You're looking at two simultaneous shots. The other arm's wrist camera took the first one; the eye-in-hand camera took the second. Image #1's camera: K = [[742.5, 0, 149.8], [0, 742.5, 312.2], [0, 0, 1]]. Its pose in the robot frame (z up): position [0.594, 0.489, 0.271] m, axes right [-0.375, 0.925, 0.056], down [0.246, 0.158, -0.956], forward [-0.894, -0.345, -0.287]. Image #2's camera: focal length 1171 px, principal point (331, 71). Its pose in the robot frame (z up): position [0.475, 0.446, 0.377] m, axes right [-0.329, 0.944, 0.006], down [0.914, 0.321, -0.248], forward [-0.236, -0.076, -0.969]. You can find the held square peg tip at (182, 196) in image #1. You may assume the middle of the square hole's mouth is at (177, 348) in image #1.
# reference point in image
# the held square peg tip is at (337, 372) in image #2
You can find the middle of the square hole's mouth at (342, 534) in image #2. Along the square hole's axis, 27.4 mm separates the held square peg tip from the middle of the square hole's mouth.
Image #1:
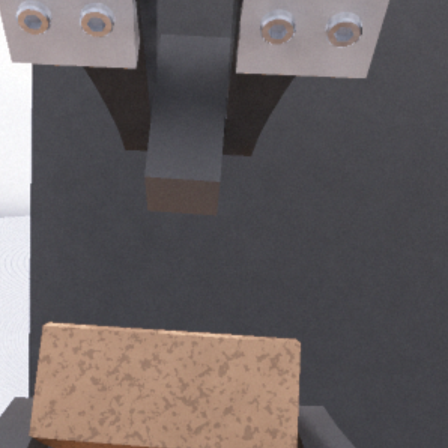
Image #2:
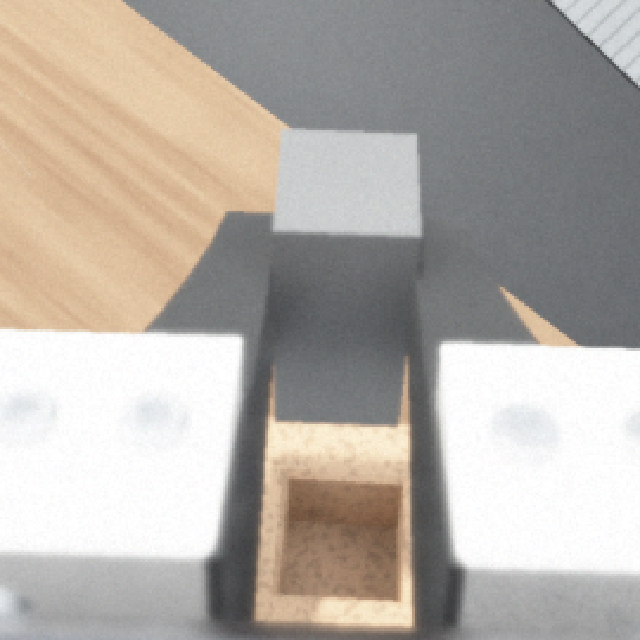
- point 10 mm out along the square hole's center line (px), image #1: (181, 287)
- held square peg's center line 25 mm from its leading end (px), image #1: (193, 73)
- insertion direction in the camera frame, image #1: [-0.09, 0.96, -0.26]
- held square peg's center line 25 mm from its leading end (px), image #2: (346, 204)
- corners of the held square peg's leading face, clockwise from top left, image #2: (281, 321), (396, 325), (398, 427), (273, 422)
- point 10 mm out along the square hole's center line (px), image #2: (345, 494)
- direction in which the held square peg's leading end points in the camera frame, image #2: [-0.03, 0.76, 0.65]
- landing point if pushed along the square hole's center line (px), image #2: (332, 497)
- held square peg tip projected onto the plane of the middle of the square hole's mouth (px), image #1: (169, 354)

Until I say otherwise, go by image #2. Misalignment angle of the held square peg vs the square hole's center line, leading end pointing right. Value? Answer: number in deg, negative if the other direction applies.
0

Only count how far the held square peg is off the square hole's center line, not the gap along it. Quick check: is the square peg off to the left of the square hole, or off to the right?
It's off to the left.

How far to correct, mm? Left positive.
-1 mm

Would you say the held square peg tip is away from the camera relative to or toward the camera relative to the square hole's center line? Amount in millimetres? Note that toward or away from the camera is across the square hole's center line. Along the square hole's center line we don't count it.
away, 4 mm

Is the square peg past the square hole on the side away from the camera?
Yes

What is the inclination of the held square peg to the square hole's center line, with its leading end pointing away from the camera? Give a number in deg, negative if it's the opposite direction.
-4
